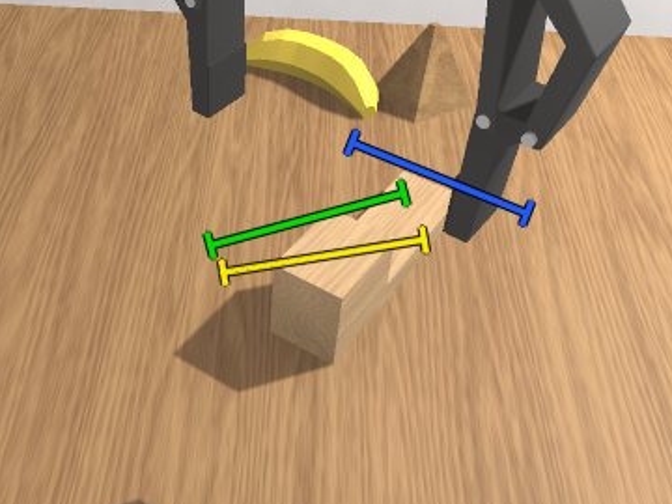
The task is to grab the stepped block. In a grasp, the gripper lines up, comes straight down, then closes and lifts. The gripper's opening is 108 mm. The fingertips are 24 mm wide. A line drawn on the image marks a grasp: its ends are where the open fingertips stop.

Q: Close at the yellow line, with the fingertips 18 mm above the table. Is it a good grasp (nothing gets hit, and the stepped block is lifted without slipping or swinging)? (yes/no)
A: no
